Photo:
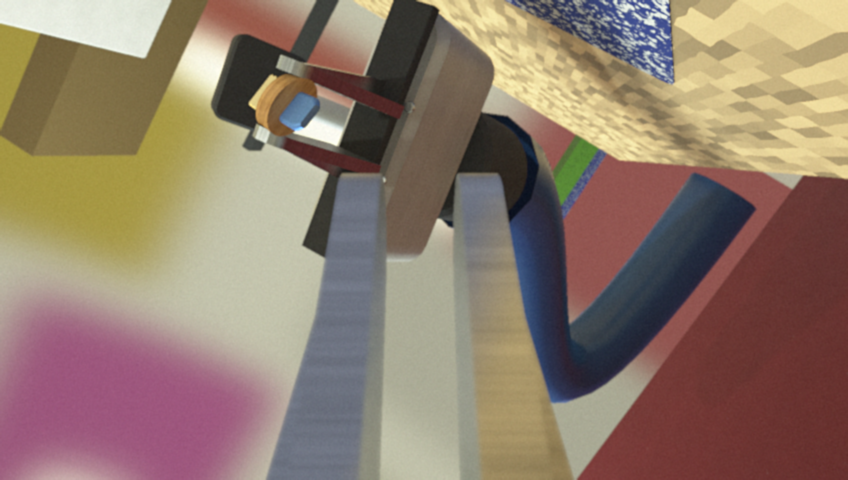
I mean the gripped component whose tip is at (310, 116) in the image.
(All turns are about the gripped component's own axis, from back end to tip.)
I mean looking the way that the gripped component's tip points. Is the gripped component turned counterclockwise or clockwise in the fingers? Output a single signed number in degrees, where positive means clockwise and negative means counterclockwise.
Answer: -19
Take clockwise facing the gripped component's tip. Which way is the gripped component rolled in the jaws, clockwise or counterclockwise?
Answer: Clockwise
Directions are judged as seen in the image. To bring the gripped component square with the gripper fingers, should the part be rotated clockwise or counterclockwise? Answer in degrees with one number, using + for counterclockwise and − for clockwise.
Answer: 19
